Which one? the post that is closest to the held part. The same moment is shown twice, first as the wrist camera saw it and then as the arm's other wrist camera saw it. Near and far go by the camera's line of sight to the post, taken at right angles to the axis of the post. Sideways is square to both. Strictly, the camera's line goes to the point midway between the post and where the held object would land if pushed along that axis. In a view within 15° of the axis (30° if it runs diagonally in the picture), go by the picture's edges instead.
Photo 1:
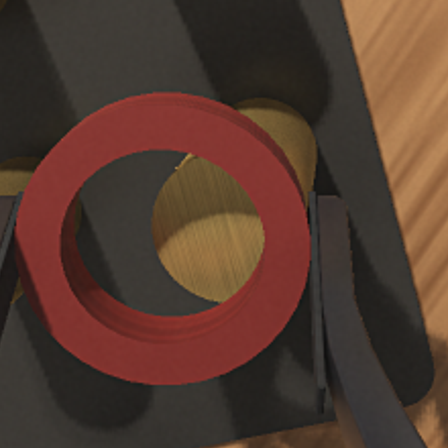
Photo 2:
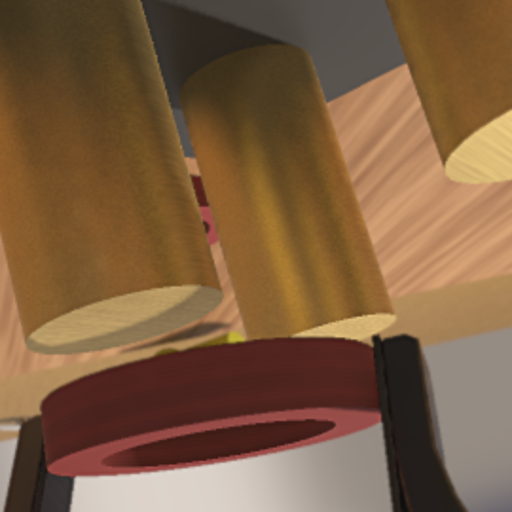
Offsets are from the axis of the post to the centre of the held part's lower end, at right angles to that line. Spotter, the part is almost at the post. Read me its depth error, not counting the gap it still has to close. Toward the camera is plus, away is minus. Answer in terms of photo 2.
-1.1 mm

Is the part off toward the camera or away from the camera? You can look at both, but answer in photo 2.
away from the camera
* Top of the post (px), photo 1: (228,228)
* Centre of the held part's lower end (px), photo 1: (169,227)
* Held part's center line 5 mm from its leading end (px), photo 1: (165,240)
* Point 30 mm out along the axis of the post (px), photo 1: (192,308)
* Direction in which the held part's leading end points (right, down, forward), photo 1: [0.00, -0.15, 0.99]
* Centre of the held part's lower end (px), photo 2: (208,381)
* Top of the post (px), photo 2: (125,322)
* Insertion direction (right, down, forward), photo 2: [-0.26, -0.93, 0.26]
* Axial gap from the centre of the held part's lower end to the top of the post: 10.0 mm
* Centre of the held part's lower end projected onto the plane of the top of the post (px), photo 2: (188,307)
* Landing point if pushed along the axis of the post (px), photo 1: (183,206)
